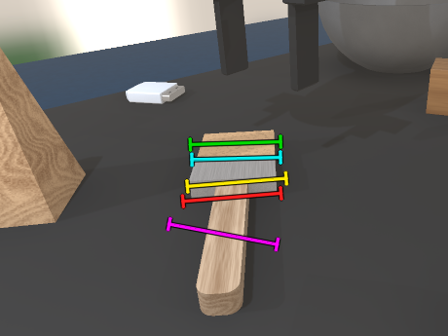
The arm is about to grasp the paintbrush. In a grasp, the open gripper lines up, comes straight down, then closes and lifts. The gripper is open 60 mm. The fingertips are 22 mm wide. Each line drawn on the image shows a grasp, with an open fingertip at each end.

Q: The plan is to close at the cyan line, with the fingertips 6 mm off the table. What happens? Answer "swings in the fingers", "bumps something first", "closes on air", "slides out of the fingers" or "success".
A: success
